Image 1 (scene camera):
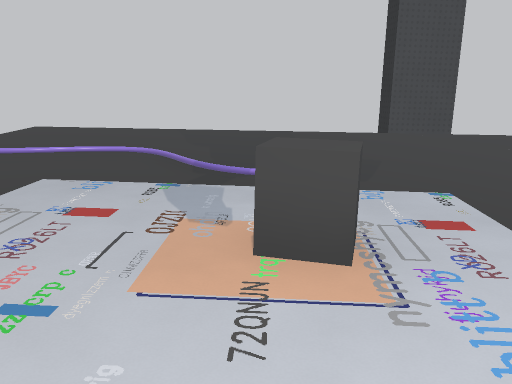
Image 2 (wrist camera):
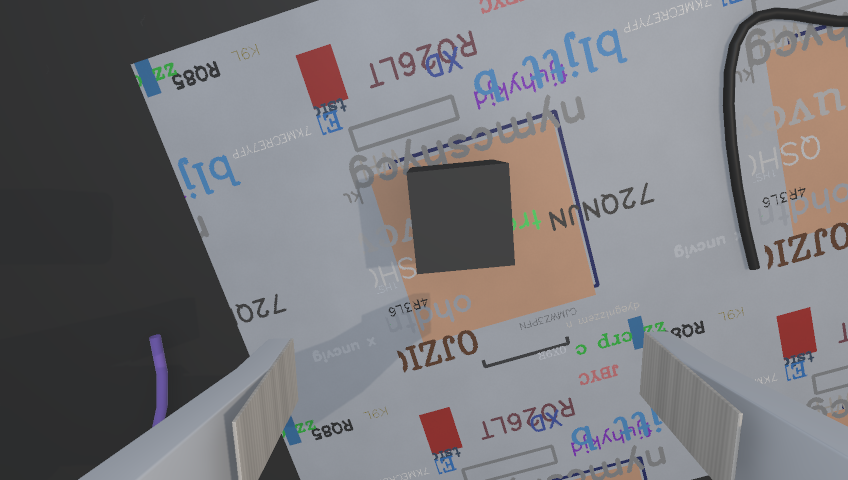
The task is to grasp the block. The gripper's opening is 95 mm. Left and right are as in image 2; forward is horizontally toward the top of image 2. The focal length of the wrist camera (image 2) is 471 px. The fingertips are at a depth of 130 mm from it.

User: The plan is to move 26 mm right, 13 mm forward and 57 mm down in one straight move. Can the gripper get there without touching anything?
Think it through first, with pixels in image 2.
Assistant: Path of the gripper's tip: [468, 366] to [523, 267]
Height above the table: 122 mm to 65 mm
Nothing is in the way.
Answer: Yes.

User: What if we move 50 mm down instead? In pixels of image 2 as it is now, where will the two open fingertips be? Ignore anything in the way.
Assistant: [332, 308] and [582, 303]

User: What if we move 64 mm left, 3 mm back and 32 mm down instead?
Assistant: [136, 332] and [411, 327]

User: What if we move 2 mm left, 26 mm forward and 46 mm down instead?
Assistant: [321, 244] and [585, 238]
